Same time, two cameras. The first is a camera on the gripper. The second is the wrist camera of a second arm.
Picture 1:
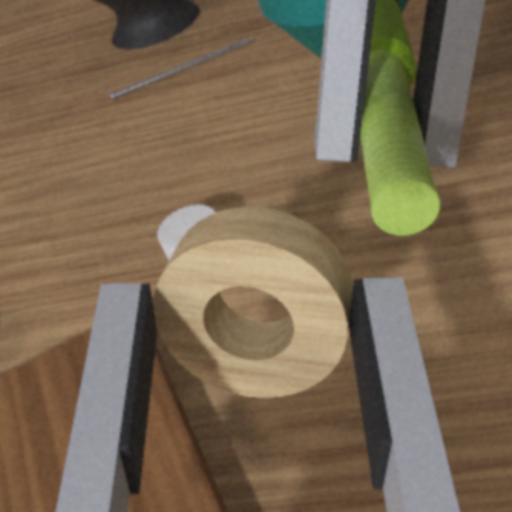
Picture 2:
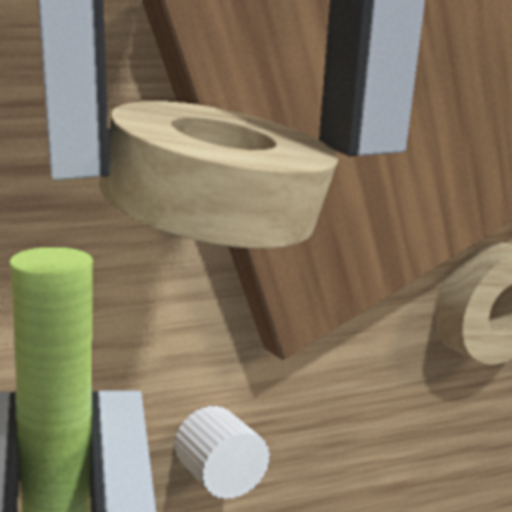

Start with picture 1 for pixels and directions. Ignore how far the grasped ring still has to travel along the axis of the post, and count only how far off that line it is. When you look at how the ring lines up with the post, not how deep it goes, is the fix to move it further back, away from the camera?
No
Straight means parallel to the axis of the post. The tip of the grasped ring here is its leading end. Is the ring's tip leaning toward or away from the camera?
It's leaning away from the camera.
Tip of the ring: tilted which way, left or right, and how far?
8° to the right
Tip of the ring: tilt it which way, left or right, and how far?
8° to the left
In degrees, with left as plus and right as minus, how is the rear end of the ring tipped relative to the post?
+8°
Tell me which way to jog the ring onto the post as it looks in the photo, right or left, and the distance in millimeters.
Right, 26.3 millimeters
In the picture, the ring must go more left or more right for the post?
More right
